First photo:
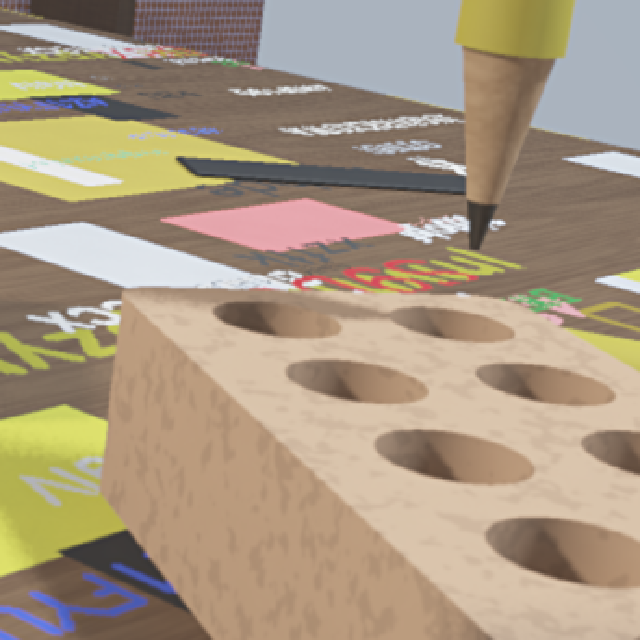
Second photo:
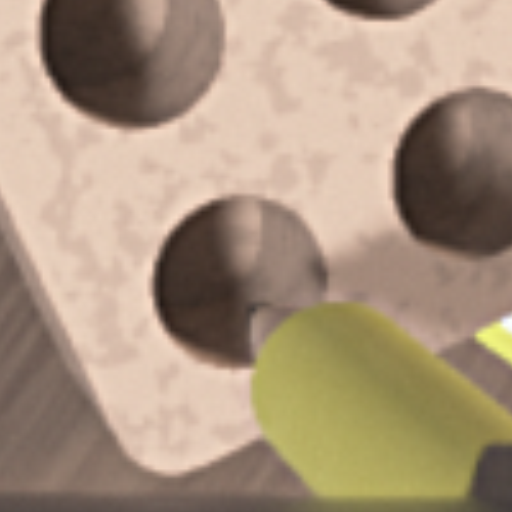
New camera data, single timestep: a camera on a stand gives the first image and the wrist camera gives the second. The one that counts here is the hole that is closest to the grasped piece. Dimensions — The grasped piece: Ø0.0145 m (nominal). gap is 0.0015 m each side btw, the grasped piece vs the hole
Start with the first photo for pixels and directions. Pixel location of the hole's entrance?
[451, 324]
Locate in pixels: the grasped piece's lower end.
[474, 249]
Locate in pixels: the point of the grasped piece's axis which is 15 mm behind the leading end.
[493, 140]
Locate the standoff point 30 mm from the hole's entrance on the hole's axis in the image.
[488, 107]
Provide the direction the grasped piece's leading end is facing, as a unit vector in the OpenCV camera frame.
[-0.11, 0.94, 0.31]
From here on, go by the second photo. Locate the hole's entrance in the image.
[240, 283]
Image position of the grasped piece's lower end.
[254, 309]
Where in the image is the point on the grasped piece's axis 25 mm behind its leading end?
[328, 379]
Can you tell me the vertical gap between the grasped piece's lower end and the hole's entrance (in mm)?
10.8
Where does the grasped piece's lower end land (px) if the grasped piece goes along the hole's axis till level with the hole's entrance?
[226, 283]
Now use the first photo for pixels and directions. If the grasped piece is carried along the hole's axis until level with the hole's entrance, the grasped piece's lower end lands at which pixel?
[461, 325]
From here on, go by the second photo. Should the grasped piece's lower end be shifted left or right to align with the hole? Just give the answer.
Right
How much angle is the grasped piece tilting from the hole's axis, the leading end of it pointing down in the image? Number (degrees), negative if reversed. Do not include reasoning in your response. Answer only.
0
